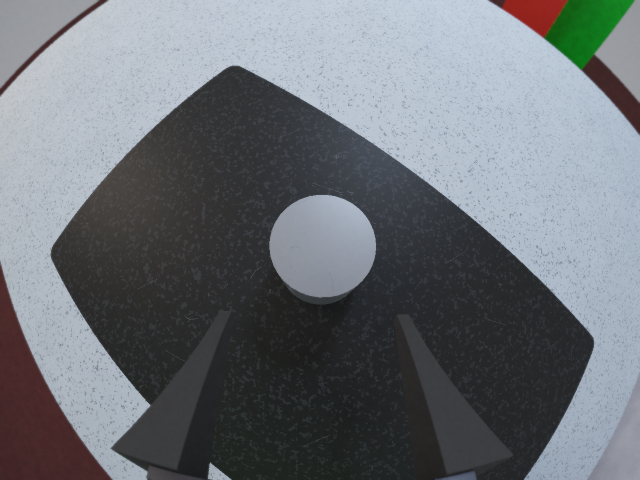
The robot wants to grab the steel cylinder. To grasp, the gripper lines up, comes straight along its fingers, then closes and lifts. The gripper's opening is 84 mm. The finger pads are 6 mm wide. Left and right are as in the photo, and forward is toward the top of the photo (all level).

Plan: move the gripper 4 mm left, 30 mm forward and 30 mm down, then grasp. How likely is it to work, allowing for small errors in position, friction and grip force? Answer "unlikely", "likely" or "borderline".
borderline

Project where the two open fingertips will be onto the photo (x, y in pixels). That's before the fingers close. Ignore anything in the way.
[242, 269] and [374, 272]
